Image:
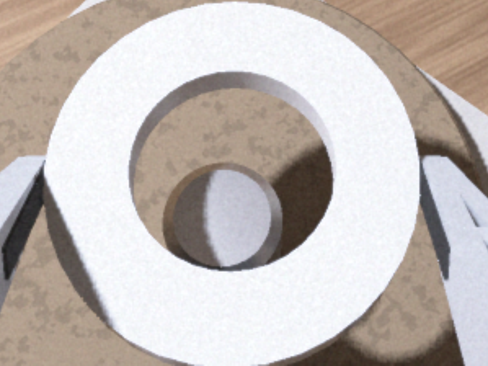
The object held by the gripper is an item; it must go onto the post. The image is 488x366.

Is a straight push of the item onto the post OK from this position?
Yes. It's lined up and straight, so guide it straight on.
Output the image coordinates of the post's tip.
(222, 216)
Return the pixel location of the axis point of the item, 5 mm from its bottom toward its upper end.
(232, 169)
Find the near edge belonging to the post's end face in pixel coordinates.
(227, 266)
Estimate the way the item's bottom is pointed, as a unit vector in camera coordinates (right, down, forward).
[-0.01, 0.52, 0.85]
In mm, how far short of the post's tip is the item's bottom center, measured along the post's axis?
13 mm
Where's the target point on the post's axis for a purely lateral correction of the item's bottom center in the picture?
(218, 192)
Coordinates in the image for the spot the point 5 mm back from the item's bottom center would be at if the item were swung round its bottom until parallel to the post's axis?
(232, 169)
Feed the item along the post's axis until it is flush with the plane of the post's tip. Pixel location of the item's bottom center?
(236, 204)
